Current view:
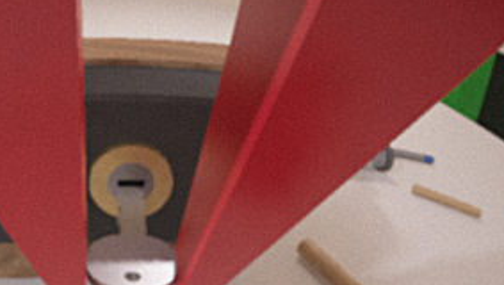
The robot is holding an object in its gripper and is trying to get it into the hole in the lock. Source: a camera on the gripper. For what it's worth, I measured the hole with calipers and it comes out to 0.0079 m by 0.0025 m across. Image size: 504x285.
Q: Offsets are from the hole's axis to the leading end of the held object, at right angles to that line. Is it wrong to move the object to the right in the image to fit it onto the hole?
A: No
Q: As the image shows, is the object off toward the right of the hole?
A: No
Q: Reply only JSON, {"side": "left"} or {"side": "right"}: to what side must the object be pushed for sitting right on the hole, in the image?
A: {"side": "right"}
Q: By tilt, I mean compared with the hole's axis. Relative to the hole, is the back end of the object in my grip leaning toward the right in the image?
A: No
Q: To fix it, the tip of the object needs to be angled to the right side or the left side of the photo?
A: It needs to be angled to the left side.
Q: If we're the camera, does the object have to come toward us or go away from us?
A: toward us
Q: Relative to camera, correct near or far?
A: Near
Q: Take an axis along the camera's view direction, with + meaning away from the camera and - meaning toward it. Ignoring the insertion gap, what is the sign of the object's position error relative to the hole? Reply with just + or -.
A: +
